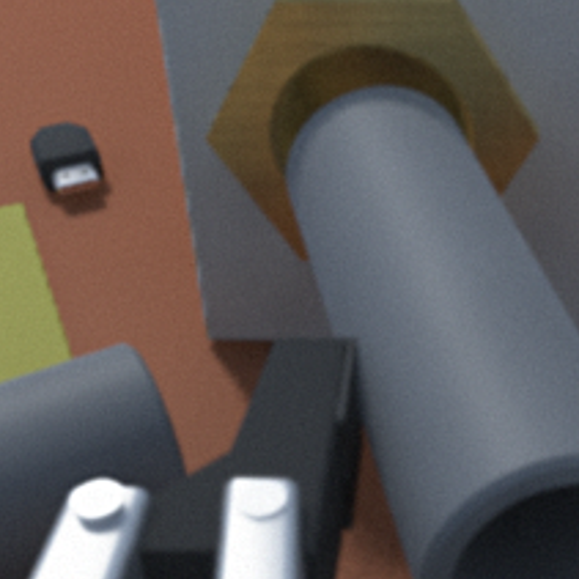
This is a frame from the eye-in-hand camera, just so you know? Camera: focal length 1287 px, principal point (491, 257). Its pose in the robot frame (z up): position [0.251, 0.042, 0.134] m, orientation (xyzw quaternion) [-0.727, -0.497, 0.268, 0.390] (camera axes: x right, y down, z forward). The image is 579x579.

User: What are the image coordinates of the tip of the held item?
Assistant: (377, 169)
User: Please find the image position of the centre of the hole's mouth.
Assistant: (372, 139)
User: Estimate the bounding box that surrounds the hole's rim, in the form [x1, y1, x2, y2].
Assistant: [277, 52, 466, 219]
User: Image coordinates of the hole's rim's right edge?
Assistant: (465, 154)
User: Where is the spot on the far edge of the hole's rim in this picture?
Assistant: (360, 218)
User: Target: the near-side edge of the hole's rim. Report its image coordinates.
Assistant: (385, 53)
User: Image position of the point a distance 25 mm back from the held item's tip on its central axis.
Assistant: (417, 258)
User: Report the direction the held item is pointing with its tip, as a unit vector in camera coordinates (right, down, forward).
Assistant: [-0.28, -0.53, 0.80]
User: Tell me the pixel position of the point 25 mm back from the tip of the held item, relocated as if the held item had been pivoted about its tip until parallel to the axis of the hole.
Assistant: (363, 263)
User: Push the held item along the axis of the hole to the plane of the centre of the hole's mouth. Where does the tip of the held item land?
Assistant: (380, 150)
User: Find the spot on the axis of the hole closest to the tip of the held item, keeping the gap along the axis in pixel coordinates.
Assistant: (369, 158)
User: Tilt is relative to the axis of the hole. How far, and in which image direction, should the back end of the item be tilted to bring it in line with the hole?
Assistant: 16° to the left
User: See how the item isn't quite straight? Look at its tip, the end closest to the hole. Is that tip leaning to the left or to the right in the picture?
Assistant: Left
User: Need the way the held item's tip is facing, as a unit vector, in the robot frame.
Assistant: [-1.00, 0.08, 0.00]
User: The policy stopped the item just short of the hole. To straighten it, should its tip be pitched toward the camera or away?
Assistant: Its tip should be pitched toward the camera.
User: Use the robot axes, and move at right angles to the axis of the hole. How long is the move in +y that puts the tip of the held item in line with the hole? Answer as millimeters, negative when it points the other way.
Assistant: -1.0
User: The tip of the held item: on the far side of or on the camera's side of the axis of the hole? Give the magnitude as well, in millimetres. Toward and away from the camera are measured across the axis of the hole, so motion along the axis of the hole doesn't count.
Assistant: 1.7 mm to the far side
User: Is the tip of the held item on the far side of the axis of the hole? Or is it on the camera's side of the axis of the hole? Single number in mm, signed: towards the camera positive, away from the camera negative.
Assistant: -1.7
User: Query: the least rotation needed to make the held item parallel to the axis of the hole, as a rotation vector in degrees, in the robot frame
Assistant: [0, 0, -16]
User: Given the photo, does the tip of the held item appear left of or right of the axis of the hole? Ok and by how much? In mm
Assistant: 1.4 mm right
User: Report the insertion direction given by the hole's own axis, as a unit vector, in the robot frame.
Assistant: [-0.93, 0.36, 0.00]
